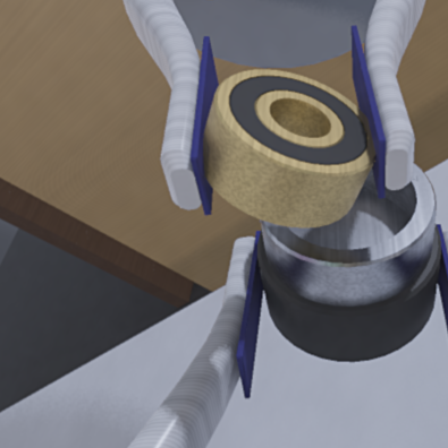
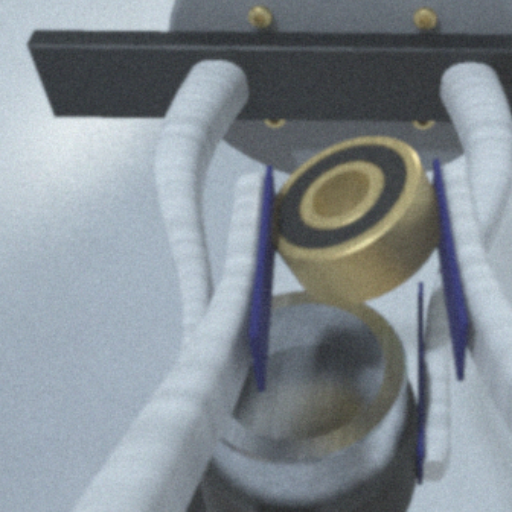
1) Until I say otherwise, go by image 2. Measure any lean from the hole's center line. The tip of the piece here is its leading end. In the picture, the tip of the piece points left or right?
right

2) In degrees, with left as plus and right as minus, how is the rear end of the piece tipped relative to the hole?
+22.7°

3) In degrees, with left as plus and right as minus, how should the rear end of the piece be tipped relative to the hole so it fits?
-22.7°

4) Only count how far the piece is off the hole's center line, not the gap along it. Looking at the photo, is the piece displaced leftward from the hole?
No

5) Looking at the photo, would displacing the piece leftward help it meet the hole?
Yes

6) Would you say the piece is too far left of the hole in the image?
No

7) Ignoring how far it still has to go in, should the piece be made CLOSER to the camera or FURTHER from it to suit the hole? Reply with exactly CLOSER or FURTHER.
CLOSER
